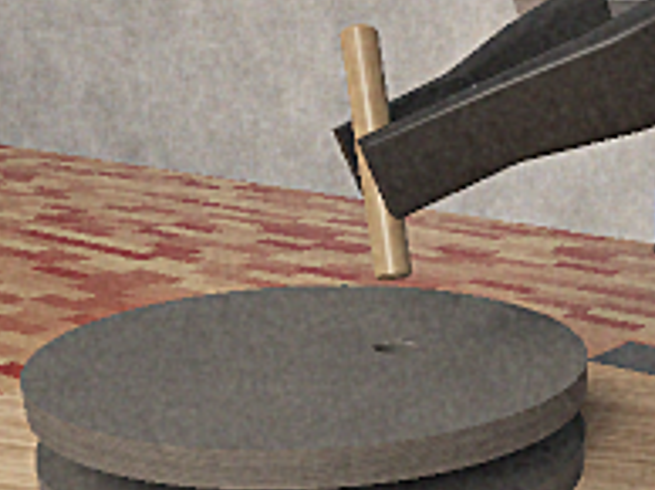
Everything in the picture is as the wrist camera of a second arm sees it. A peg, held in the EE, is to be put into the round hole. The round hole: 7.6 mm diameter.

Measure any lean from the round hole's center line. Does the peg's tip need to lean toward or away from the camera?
It needs to lean away from the camera.
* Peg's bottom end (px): (394, 278)
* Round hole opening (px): (395, 346)
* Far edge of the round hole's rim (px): (395, 340)
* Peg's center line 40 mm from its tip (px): (361, 53)
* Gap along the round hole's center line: 13.1 mm
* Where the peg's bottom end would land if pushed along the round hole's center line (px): (397, 347)
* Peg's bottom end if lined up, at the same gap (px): (392, 277)
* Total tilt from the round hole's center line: 20 deg
